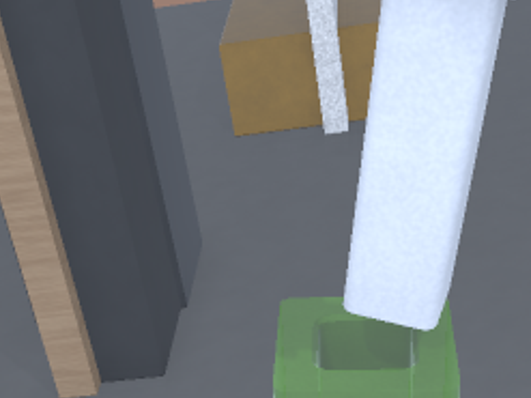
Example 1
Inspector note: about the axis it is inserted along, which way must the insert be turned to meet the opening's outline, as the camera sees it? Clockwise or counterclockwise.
counterclockwise
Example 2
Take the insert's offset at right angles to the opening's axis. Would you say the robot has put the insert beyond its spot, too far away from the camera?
Yes
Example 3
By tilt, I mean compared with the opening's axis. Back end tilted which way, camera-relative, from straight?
Toward the camera.
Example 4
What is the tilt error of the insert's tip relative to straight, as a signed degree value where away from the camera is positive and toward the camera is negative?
+6°
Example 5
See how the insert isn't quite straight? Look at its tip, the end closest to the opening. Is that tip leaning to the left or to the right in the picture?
Left
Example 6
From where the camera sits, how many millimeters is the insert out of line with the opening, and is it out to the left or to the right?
4.9 mm, to the right
